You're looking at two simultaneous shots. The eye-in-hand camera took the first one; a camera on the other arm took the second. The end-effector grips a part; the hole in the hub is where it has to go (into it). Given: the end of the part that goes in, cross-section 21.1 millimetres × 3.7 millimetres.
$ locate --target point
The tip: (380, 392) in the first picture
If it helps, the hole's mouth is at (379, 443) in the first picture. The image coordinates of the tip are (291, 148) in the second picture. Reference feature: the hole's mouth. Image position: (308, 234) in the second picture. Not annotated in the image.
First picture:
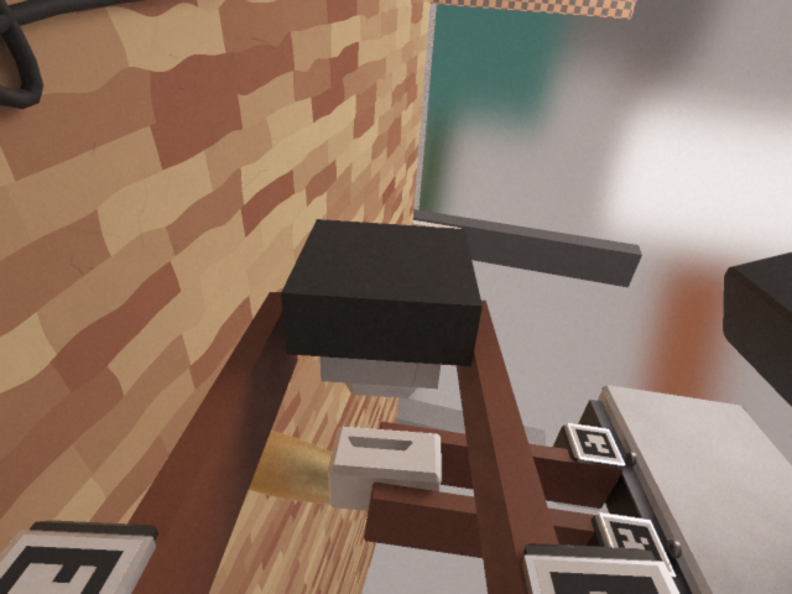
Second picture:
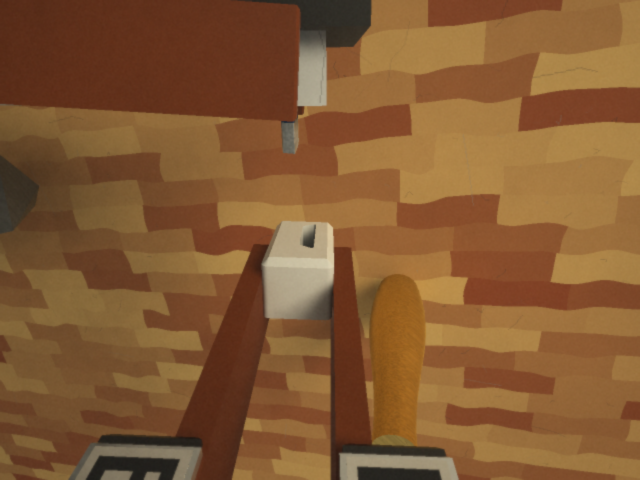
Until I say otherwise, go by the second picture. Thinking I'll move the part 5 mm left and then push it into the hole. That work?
No. That move goes the wrong way. Tilt the part's tail end 2° right, pivoting on its tip. Move the part 5 mm right. Then guide it straight in.
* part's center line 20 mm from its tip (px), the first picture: (382, 337)
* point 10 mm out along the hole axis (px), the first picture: (380, 421)
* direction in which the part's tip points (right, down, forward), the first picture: [-0.05, 0.85, 0.53]
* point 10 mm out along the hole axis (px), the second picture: (308, 204)
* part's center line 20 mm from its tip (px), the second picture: (287, 74)
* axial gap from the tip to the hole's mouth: 27 mm
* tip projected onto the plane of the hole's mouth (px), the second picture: (291, 234)
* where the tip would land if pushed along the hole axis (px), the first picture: (378, 456)

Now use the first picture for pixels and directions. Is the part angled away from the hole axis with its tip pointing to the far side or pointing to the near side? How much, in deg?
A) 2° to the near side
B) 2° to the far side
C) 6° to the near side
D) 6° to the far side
B
